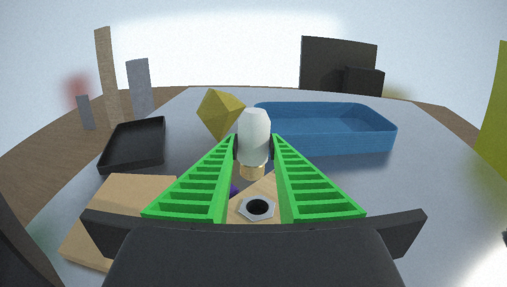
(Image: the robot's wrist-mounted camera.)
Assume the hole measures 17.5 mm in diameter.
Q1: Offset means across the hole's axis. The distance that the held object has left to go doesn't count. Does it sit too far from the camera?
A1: Yes.
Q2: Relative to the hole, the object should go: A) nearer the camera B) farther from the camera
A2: A
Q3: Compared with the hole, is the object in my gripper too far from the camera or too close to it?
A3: It's too far from the camera.
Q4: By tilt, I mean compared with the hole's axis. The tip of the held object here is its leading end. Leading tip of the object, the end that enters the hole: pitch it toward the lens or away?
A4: Away
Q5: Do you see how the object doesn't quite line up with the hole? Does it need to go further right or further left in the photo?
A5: It needs to go further right.
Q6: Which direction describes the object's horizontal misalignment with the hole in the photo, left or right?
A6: Left
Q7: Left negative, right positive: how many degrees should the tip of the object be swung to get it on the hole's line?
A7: 2°
